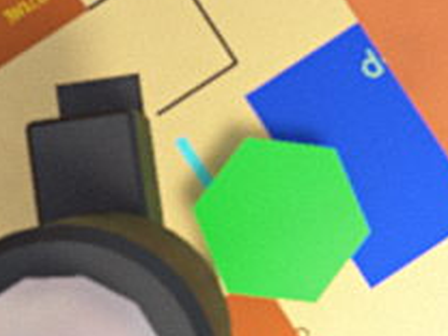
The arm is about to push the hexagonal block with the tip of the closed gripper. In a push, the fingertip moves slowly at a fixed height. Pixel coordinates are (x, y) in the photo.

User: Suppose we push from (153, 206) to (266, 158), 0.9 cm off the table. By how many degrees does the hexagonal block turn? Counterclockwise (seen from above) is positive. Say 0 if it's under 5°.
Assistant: -37
